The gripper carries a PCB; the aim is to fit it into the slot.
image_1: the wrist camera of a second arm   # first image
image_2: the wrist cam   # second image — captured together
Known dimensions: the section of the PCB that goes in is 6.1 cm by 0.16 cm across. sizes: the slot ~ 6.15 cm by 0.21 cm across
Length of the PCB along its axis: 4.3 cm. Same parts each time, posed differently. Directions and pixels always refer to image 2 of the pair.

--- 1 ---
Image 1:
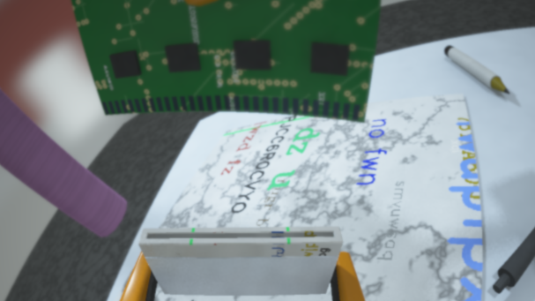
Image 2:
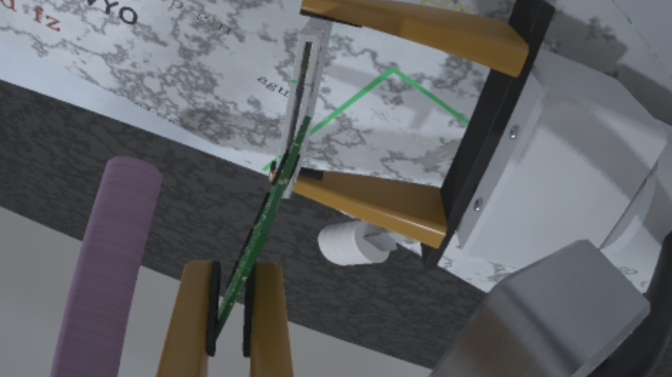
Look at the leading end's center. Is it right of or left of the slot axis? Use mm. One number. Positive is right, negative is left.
2.6
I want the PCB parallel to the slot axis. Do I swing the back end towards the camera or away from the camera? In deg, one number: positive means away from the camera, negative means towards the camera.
-2
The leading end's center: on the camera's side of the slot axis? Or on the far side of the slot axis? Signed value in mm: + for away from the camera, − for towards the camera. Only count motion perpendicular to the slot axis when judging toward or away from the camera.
1.1
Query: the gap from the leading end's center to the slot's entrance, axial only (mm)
43.9

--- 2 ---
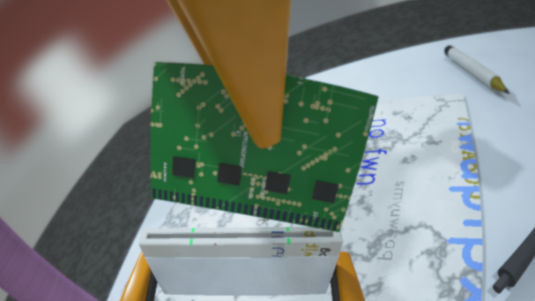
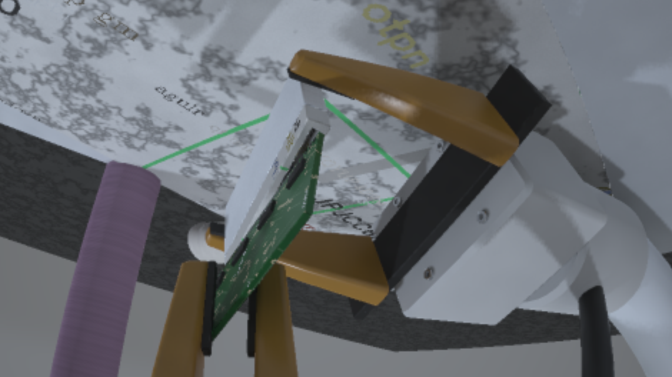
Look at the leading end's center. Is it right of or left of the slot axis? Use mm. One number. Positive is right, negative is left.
-2.5
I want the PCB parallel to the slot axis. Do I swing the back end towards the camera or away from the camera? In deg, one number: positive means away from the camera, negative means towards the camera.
15
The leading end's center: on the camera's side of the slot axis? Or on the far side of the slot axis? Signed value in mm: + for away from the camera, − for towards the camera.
-3.2
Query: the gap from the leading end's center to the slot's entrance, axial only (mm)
5.8

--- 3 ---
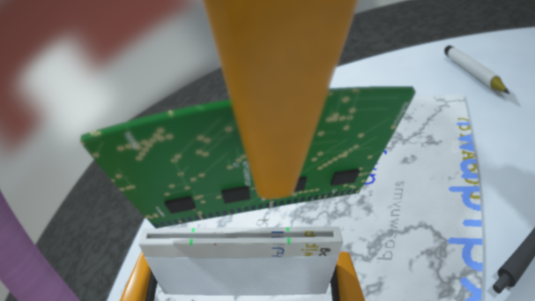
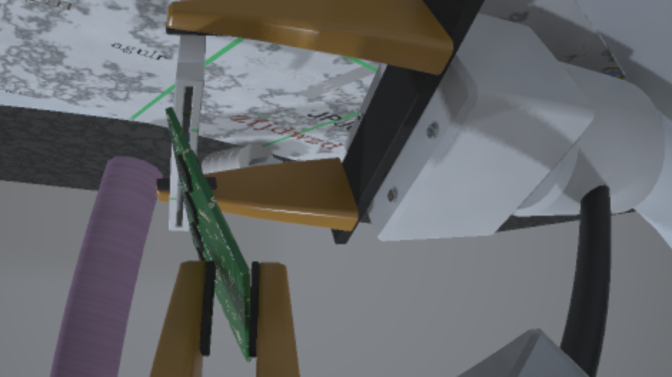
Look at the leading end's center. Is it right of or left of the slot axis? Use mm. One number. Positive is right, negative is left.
0.5
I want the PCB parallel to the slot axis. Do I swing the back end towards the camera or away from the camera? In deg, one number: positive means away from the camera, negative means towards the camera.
-1
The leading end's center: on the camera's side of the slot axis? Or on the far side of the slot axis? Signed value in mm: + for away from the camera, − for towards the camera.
-6.5
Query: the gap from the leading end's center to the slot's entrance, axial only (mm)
12.2
